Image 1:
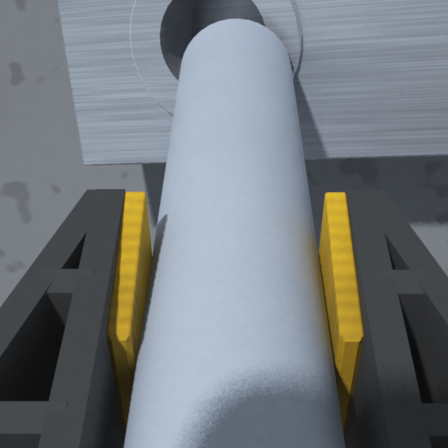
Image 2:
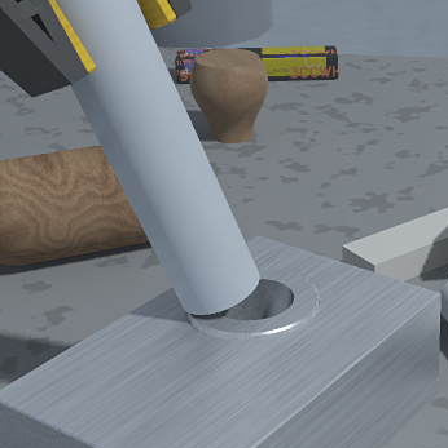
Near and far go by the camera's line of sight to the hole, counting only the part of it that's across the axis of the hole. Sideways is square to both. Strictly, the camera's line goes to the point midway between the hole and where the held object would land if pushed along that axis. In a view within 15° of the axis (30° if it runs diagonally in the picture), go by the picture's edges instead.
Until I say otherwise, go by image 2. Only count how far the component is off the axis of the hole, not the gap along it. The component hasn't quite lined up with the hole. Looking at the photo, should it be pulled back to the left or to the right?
It should be pulled back to the right.
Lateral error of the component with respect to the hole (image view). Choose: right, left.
Left
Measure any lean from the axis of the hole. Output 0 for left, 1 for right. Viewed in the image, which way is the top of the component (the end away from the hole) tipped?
0
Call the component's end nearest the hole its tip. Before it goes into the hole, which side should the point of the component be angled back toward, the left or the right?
It should be angled back toward the left.
